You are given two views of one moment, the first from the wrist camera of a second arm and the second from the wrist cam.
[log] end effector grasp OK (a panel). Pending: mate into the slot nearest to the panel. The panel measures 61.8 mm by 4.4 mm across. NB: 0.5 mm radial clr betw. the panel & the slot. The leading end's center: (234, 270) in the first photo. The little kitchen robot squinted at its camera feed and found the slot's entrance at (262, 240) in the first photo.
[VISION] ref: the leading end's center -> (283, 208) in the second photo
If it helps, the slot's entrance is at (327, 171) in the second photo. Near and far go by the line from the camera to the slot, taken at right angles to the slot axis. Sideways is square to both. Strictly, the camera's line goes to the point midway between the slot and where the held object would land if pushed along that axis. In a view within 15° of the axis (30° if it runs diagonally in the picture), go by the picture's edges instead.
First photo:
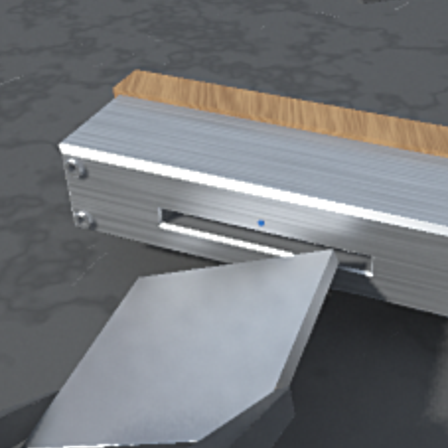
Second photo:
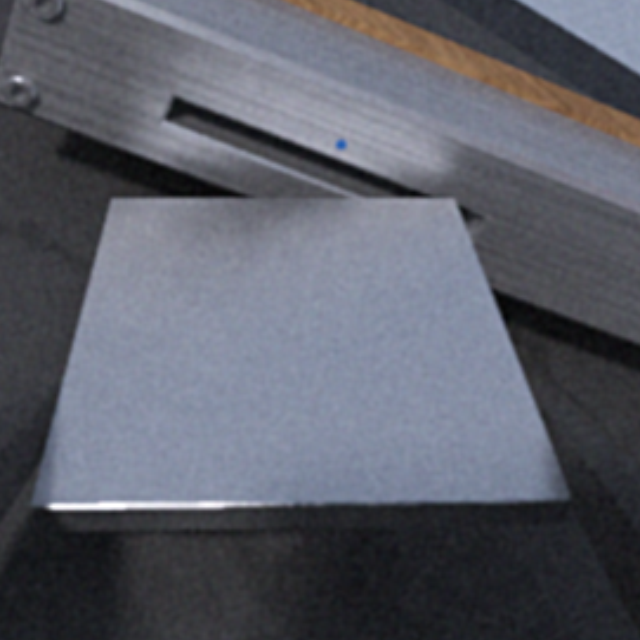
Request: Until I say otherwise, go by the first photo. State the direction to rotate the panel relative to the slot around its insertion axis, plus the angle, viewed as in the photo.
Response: clockwise, 21.2°
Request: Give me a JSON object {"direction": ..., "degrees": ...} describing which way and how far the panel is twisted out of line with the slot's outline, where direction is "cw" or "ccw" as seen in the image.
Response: {"direction": "ccw", "degrees": 21.2}
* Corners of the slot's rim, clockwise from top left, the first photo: (159, 209), (371, 258), (370, 274), (161, 225)
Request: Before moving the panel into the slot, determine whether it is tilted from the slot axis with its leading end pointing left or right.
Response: Left
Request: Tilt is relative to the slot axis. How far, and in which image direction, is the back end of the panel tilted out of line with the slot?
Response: 4.6° to the right
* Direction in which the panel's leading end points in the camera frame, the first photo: [0.25, -0.55, 0.80]
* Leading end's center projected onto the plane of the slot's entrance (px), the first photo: (244, 256)
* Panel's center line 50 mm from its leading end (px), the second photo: (297, 418)
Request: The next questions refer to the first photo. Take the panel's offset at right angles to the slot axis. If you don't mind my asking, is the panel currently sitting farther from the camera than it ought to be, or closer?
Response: farther
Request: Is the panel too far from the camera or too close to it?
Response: Too far from the camera, by 8.9 mm.
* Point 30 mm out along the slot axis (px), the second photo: (327, 264)
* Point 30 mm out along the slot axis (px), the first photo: (214, 308)
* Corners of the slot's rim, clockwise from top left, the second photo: (173, 97), (485, 218), (471, 240), (163, 122)
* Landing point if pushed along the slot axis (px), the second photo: (285, 190)
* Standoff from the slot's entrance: 6.6 mm
